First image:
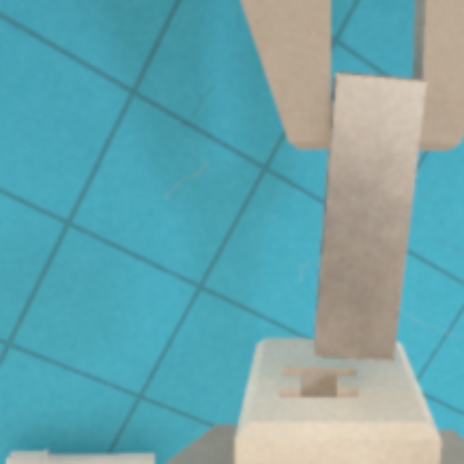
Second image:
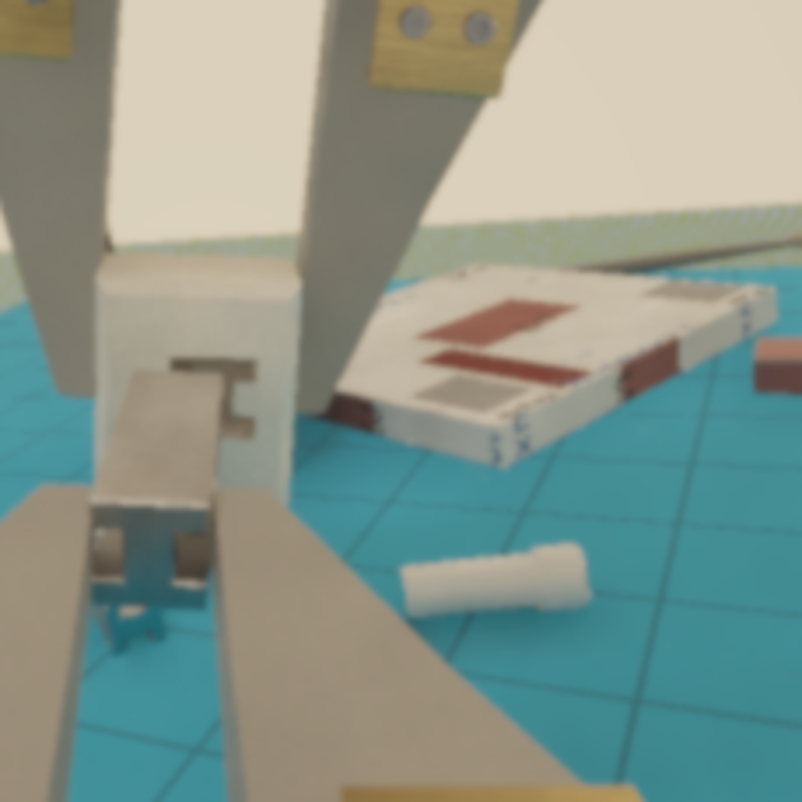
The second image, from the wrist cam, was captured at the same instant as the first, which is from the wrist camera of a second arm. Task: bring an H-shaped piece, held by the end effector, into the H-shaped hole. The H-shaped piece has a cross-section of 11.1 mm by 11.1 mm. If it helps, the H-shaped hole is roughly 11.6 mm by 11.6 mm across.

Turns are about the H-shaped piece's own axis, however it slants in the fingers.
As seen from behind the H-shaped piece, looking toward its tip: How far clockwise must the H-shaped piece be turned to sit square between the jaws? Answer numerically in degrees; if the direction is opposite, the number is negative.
0
